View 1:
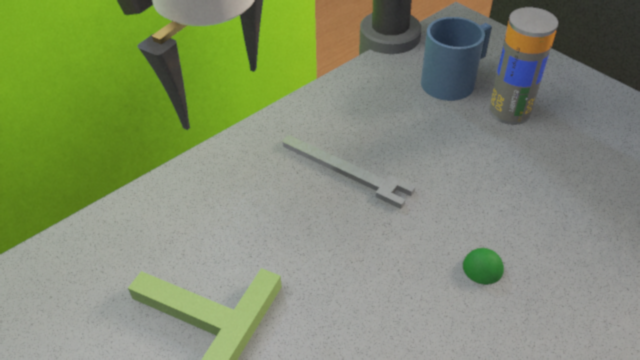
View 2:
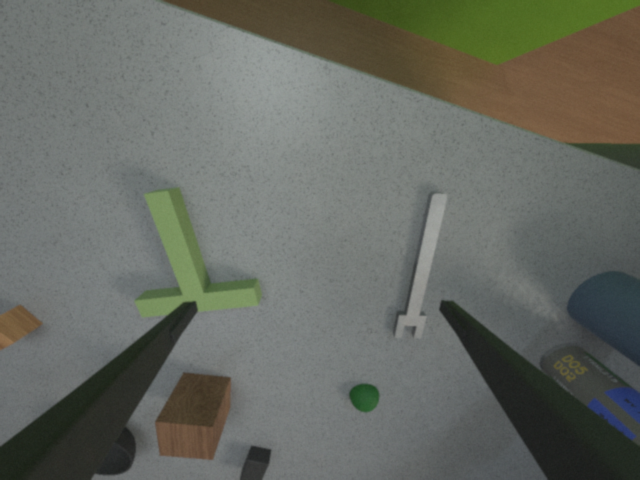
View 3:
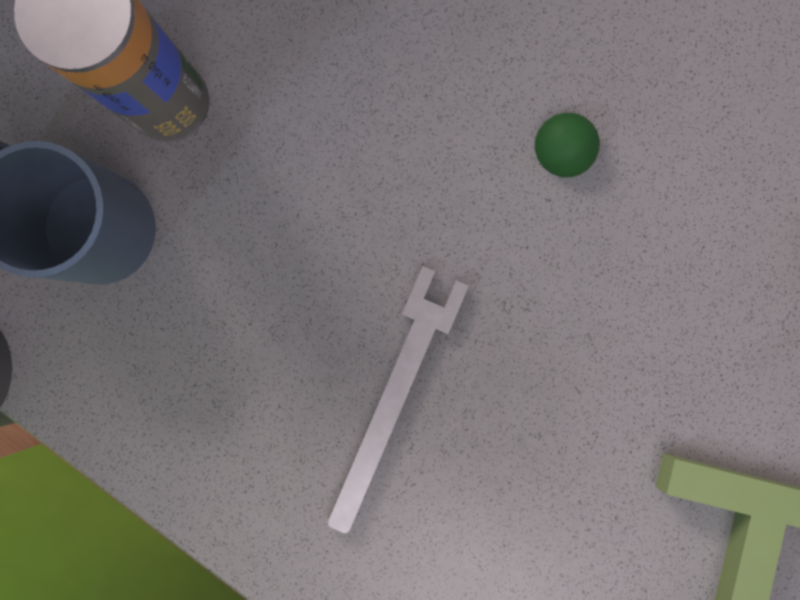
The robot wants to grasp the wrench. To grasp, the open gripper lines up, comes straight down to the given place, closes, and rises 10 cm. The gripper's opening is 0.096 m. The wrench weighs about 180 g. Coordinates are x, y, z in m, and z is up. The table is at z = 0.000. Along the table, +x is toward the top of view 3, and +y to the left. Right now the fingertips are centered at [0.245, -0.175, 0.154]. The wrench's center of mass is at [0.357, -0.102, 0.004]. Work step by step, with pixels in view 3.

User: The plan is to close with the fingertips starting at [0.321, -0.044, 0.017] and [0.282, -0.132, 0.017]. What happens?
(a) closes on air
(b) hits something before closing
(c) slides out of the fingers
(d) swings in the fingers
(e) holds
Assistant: Open fingertips: [302, 451] and [445, 516]
Their height above the table: 0.017 m
Way in: clear.
Between the pads: nothing. They close 0.009 m short of it.
Answer: a
